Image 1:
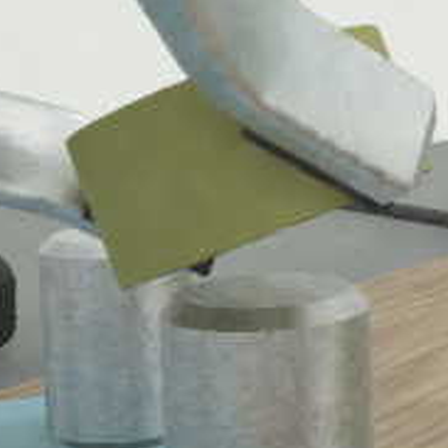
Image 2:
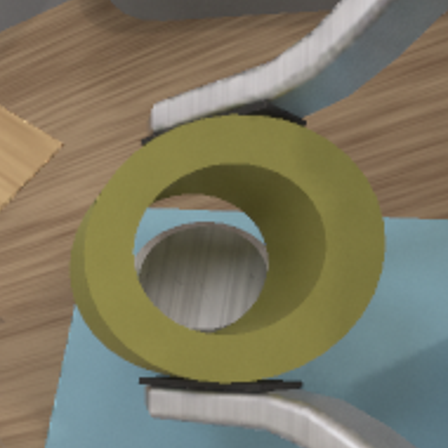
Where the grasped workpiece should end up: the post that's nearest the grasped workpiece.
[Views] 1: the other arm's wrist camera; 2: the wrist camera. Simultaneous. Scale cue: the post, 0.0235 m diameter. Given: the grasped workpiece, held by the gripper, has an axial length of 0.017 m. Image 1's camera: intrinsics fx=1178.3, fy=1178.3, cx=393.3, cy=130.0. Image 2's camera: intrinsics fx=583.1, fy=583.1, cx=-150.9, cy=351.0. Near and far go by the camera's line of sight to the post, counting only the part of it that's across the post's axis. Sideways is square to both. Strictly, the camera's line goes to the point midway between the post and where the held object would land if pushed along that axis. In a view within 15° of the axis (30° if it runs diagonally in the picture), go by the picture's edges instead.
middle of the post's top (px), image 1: (264,289)
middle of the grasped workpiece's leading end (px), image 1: (279,228)
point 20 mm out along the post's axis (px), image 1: (257,110)
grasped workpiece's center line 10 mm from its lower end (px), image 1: (248,146)
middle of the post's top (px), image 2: (200,276)
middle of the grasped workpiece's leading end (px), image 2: (186,265)
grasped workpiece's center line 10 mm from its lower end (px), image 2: (208,256)
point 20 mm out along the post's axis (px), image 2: (215,224)
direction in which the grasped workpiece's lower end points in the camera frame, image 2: [0.24, -0.01, 0.97]
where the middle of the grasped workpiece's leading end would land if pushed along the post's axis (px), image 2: (183,280)
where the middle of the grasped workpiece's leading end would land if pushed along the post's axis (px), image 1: (281,285)
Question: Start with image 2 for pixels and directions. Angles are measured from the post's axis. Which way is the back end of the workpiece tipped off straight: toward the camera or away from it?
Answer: The back end is tipped toward the camera.
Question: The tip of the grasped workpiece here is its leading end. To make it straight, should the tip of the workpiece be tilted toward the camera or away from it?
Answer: The tip should be tilted 14° toward the camera.
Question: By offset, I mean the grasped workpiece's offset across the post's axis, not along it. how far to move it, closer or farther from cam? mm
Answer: farther, 1 mm
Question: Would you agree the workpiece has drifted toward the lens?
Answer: Yes
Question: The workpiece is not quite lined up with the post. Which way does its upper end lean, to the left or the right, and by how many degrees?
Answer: To the right, 15°
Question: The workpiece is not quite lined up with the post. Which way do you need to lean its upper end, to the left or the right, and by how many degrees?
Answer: To the left, 15°
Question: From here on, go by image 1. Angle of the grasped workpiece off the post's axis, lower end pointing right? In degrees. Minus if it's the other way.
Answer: 19
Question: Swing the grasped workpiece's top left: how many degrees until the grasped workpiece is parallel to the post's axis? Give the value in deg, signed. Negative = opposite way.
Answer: -19
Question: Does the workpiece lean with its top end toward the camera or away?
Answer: away
